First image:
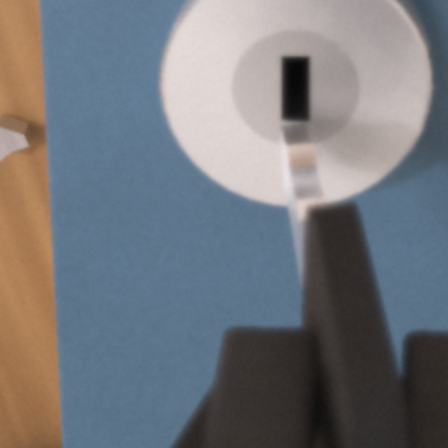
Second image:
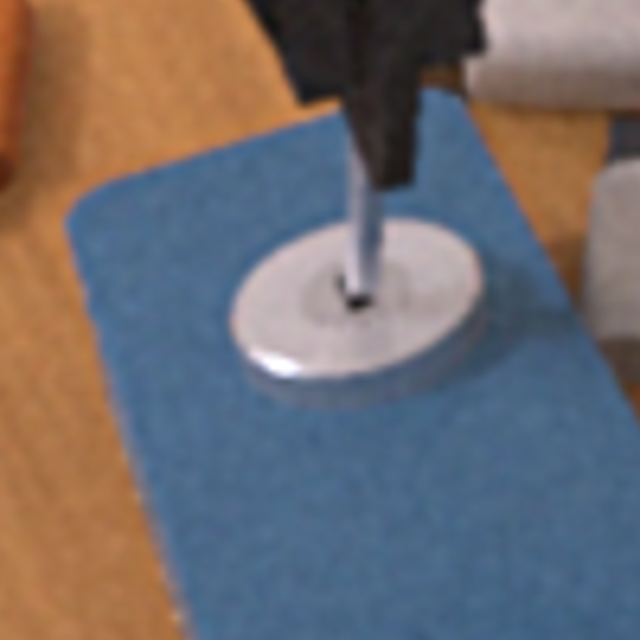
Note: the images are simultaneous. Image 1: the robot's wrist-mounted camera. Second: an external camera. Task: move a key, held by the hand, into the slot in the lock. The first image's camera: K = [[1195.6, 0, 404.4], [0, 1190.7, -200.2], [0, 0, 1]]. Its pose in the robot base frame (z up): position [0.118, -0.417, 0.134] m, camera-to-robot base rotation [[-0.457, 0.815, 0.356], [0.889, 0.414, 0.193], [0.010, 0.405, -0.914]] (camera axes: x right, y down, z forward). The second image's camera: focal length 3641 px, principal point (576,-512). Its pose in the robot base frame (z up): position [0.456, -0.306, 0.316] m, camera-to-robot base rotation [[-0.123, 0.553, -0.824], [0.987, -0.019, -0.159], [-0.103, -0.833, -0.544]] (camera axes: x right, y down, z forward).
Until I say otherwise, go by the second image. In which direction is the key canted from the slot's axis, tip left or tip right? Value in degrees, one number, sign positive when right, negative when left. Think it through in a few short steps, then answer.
Tip at (359,291)
30 mm back along its center line: (373,61)
If it were straight, that would be at (305,48)
The difference has a component of 63.9 px right
At about 9.94 px/mm, that's 63.9 / 9.94 = 6.4 mm
Its rear end leans asin(6.4 / 30) = 12° that way, so its tip points left
Answer: -12

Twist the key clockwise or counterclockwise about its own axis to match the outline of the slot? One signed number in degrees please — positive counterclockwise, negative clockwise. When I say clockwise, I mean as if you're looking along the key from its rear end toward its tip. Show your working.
Across its tip, its midline runs from (347,292) to (370,289)
Matched to the slot, that would run from (347,293) to (370,289)
So it's rolled about 1° clockwise
Answer: 1

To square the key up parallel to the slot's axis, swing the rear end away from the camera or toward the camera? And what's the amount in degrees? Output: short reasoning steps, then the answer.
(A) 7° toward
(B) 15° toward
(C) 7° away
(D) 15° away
If it were straight, the key would be seen about 56° from end-on
It's seen about 49° from end-on
Its rear end leans 56 - 49 = 7° toward the camera, so its tip points away from the camera
Answer: C

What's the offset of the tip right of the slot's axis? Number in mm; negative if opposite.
0.4

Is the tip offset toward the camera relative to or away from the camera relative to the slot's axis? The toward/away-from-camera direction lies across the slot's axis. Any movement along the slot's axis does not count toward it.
toward

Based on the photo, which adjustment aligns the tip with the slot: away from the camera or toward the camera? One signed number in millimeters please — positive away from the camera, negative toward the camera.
3.5

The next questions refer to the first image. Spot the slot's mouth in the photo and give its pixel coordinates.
(295,88)

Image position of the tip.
(293,133)

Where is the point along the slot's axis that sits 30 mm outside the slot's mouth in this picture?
(265,277)

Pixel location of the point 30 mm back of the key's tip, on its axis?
(342,388)

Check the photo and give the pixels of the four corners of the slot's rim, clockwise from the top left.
(281,55), (310,56), (310,120), (281,120)

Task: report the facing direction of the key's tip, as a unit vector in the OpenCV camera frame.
[-0.21, -0.38, 0.90]

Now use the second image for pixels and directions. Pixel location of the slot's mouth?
(355,292)

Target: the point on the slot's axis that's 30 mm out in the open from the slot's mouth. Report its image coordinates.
(302,51)

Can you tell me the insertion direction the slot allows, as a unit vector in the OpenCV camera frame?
[0.16, 0.91, 0.39]

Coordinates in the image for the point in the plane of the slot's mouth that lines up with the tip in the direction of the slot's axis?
(363,310)

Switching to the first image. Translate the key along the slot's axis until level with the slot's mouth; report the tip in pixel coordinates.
(295,121)

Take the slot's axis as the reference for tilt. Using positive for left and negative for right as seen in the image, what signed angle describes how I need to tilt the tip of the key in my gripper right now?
-13°

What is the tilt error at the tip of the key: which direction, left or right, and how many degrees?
Left, 13°
